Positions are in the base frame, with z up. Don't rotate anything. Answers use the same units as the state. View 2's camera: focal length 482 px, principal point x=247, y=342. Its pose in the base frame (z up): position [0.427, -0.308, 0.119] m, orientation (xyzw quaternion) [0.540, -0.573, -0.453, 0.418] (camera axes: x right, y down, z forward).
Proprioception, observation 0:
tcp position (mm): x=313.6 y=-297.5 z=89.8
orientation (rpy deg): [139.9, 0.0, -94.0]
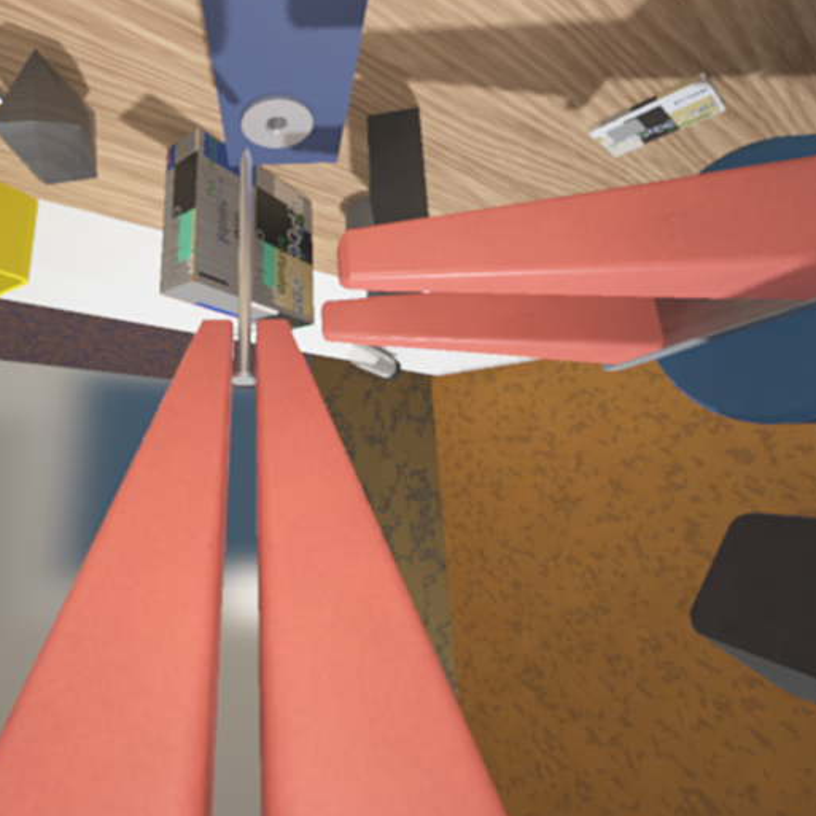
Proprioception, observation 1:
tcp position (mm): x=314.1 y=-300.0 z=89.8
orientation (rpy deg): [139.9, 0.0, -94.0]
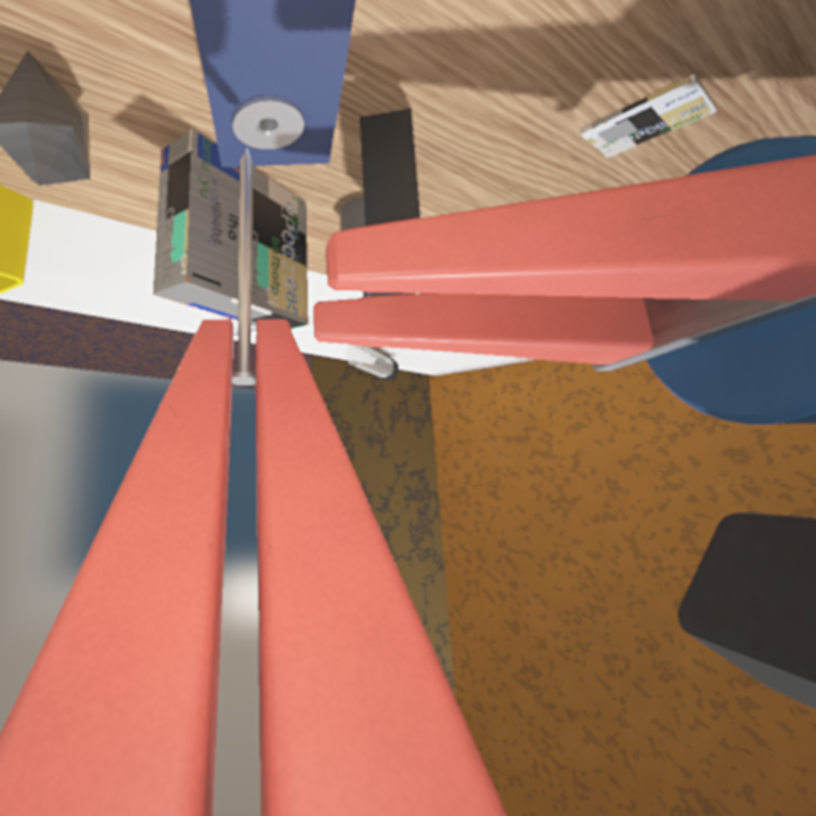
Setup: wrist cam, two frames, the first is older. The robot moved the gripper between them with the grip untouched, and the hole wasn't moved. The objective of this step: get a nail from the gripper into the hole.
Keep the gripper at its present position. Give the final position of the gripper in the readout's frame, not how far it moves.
x=314.1 y=-300.0 z=89.8
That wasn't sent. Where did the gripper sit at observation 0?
x=313.6 y=-297.5 z=89.8
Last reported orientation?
[139.9, 0.0, -94.0]
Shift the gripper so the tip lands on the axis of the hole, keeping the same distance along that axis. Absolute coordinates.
x=310.3 y=-305.8 z=89.8
